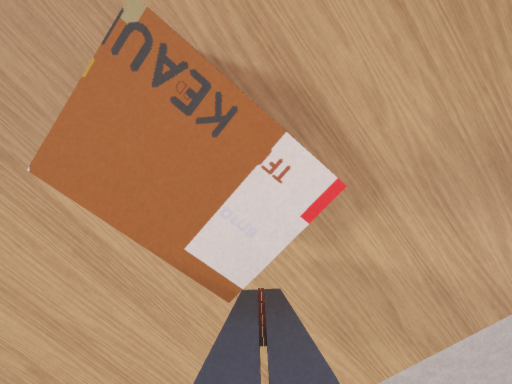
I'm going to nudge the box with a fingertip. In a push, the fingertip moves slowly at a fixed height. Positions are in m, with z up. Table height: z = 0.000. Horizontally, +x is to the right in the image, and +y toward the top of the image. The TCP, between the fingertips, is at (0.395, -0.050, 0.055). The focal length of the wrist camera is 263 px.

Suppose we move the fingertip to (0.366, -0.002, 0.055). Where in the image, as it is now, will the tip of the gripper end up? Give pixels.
(194, 206)

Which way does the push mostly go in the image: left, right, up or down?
up

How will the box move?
It slides, and turns clockwise by about 20° (seen from above).

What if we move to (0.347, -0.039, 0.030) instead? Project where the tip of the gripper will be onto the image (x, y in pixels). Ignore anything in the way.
(175, 249)

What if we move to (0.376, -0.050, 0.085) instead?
(215, 350)

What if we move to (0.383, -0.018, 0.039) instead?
(238, 222)

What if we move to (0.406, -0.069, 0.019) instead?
(277, 279)
